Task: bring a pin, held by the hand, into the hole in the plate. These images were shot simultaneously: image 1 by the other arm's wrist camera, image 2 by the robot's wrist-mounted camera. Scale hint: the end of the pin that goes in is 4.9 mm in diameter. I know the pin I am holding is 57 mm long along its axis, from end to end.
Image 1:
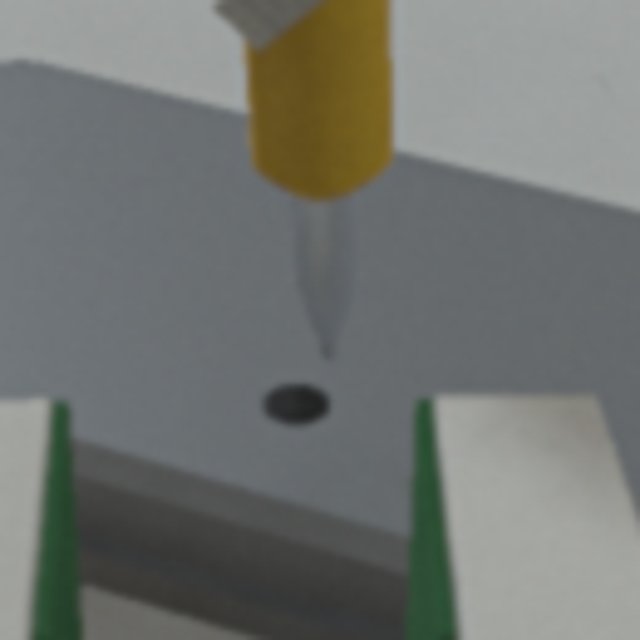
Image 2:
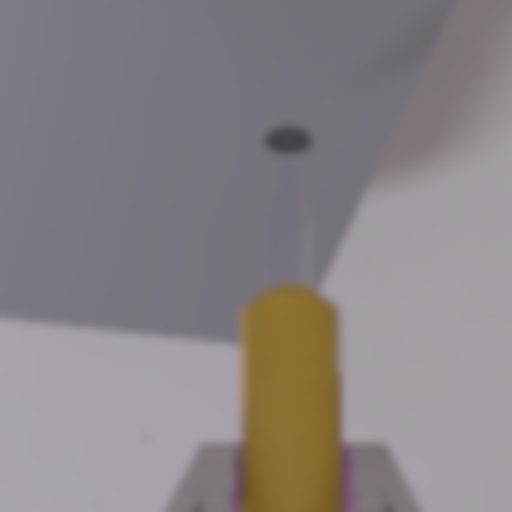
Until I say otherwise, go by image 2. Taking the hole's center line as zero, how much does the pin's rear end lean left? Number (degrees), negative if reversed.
-0.8

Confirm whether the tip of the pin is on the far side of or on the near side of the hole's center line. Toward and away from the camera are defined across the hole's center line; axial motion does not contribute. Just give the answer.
Near side

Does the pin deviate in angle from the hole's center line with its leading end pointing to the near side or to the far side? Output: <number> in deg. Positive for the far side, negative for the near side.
-2.4

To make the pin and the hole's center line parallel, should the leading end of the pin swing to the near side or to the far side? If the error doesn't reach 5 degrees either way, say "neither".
neither

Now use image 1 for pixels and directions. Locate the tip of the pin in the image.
x=330, y=358

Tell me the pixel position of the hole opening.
x=296, y=404

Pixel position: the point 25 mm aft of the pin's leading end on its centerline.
x=318, y=64

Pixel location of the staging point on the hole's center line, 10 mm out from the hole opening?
x=297, y=296

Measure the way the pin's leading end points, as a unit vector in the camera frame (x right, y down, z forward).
[0.04, 0.73, 0.68]

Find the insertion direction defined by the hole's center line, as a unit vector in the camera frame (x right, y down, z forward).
[0.00, 0.73, 0.68]

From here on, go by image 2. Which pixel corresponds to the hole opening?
x=288, y=140

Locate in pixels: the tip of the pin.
x=288, y=163

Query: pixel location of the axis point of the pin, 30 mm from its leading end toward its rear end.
x=292, y=423

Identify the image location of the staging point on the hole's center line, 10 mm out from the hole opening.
x=288, y=219

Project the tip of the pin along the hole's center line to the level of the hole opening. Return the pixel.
x=288, y=126

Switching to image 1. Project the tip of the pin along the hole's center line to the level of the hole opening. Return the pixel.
x=329, y=408
